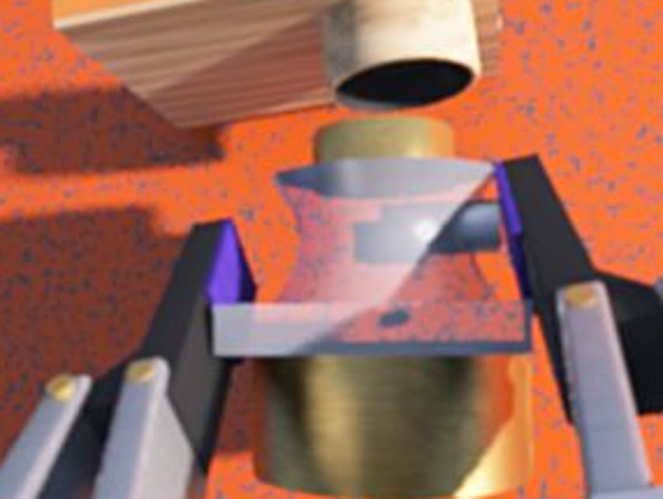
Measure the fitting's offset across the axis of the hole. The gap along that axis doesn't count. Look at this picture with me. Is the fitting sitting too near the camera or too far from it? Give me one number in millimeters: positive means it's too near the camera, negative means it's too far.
+6.5 mm

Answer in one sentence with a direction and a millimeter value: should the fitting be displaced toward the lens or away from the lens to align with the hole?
It should be displaced 6.5 mm away from the lens.

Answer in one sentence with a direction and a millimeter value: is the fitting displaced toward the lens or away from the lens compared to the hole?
It is displaced 6.5 mm toward the lens.

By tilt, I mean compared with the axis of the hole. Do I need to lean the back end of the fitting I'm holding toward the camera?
Yes.

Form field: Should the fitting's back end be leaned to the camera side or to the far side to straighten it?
The back end should be leaned 6° to the camera side.

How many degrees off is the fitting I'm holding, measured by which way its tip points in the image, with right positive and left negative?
5°

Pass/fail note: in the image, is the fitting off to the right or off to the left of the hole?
Off to the left

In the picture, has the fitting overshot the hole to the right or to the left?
It has overshot to the left.

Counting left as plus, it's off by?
5.8 mm
